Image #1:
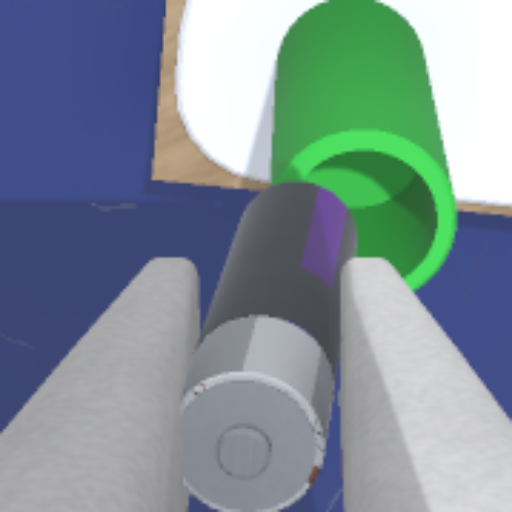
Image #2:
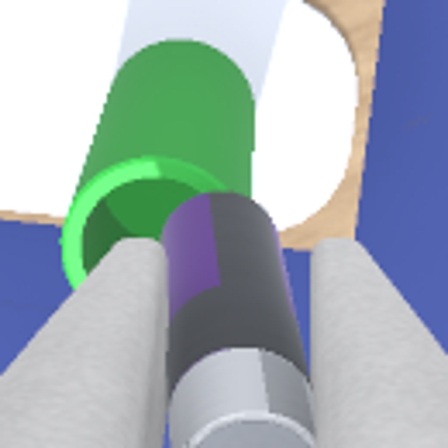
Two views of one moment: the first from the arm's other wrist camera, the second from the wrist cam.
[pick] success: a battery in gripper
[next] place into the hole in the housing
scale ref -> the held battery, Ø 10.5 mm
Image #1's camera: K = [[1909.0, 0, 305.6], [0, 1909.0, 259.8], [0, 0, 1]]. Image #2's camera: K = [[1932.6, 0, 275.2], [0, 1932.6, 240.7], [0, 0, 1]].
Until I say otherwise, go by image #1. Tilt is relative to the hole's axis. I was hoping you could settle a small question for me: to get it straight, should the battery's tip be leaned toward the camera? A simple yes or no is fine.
Yes
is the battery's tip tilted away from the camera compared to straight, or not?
yes
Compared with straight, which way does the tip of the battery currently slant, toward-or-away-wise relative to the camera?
Away from the camera
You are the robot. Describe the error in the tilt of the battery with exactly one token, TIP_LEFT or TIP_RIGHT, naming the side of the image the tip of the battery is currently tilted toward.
TIP_RIGHT
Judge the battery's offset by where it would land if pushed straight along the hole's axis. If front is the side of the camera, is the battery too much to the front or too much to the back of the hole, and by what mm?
Too much to the back, 0.7 mm.
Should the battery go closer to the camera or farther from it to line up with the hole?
Closer
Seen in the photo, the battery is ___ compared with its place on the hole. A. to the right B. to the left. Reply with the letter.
B
